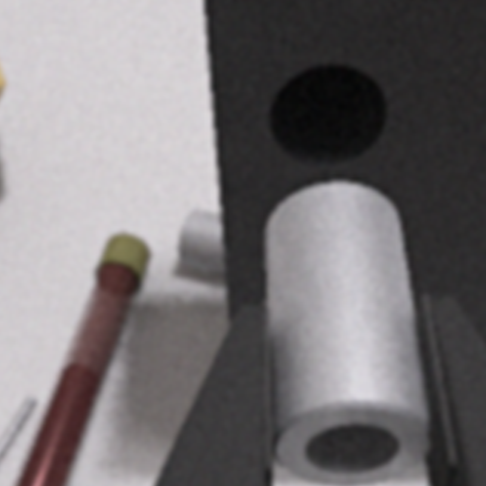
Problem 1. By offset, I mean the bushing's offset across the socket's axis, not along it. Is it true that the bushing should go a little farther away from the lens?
Yes

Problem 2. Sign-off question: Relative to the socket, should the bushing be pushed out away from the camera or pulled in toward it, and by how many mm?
Out away from the camera, 1.0 mm

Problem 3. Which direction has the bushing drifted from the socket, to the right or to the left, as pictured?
It has drifted to the left.

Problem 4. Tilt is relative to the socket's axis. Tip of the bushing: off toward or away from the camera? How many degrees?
Toward, 4°

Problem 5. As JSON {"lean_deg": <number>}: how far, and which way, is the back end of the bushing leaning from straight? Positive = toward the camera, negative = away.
{"lean_deg": -4}

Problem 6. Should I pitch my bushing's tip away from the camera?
Yes.
